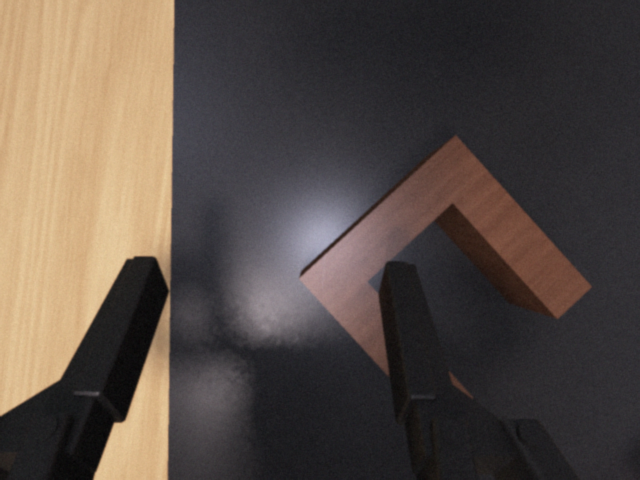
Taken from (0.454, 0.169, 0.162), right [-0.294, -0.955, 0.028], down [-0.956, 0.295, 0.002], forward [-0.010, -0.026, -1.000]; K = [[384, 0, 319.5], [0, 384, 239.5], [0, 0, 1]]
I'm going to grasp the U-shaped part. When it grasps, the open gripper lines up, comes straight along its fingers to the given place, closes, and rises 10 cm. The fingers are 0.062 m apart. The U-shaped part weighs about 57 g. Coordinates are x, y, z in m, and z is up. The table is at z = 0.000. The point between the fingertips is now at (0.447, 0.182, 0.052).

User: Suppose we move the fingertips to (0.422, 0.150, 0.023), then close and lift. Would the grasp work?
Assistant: Yes

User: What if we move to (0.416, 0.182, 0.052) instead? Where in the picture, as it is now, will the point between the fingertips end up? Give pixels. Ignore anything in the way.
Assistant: (305, 380)

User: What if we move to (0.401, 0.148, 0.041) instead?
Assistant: (423, 379)

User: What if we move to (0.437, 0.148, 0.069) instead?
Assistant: (414, 281)

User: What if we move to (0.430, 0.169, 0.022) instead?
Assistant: (328, 303)

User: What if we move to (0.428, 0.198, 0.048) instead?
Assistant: (241, 353)

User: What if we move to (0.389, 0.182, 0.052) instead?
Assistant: (332, 468)
